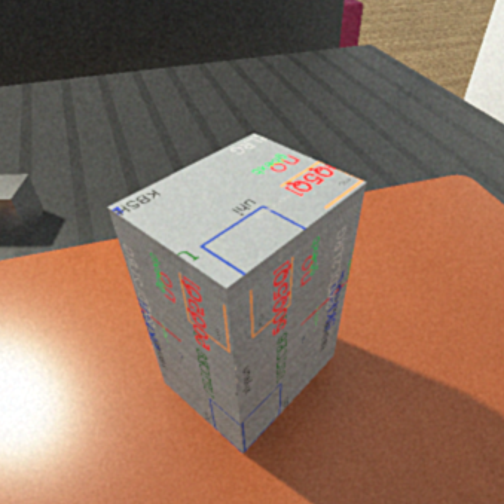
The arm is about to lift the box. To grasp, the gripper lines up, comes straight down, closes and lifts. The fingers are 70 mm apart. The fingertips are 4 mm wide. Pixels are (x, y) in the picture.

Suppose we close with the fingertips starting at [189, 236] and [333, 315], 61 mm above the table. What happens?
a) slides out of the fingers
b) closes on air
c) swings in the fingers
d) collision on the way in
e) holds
e
